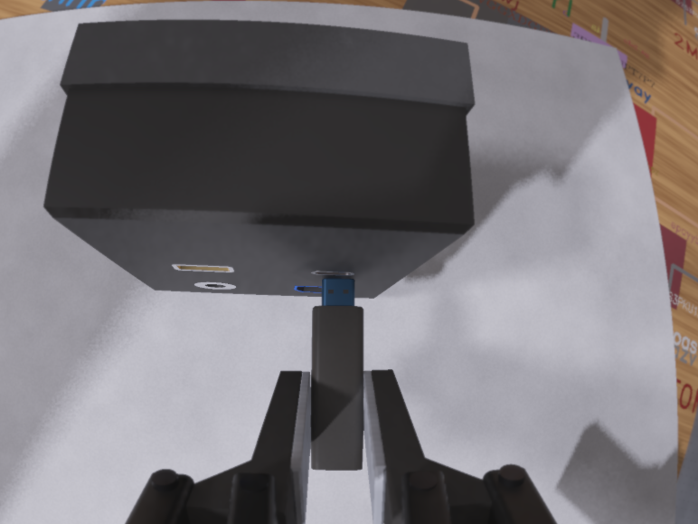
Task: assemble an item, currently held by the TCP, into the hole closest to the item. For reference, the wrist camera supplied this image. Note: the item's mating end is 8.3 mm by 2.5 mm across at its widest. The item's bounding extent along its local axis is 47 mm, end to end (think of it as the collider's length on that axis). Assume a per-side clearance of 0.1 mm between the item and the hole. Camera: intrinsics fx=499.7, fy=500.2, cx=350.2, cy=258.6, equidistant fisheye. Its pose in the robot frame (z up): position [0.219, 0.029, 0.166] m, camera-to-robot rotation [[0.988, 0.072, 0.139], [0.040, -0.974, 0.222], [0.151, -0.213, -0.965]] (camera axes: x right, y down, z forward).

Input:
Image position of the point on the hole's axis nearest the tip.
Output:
[333, 273]
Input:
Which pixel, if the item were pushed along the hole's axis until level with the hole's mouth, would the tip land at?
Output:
[338, 278]
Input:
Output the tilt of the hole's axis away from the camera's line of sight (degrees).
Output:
79
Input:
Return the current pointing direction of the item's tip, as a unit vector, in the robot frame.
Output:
[-0.03, 1.00, 0.00]
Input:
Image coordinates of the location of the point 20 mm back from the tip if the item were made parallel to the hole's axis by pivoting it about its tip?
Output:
[337, 359]
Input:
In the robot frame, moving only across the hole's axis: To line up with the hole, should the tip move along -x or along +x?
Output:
-x
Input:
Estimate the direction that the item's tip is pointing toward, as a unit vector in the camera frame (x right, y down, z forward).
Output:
[0.01, -0.98, 0.22]
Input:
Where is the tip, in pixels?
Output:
[338, 279]
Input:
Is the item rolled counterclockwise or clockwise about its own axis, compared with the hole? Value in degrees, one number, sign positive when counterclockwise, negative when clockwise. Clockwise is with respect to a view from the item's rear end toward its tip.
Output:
+7
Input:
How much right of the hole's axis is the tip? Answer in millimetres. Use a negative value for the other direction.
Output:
+1
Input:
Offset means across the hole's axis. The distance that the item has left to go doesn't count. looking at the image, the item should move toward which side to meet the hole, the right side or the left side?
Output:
the left side
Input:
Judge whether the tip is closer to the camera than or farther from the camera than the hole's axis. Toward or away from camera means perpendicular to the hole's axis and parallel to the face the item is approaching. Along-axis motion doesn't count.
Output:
farther
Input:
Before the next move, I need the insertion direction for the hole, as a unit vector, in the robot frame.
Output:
[-0.03, 1.00, 0.00]
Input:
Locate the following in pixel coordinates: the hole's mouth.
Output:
[333, 273]
